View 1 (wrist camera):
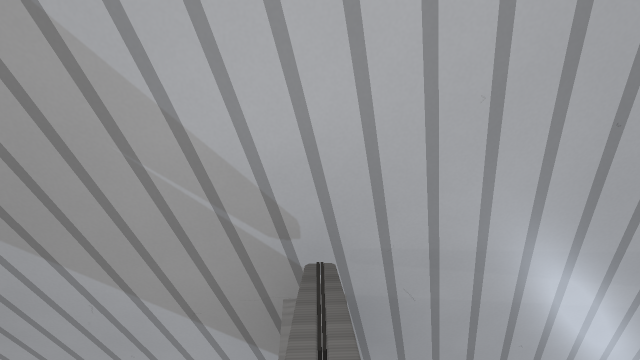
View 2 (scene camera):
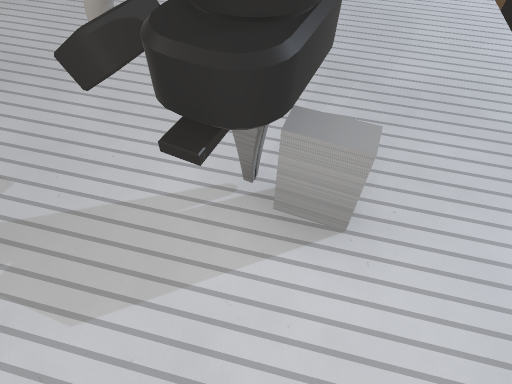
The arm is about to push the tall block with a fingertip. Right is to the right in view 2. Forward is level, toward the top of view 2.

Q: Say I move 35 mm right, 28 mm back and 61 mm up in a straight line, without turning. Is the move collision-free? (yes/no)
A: no
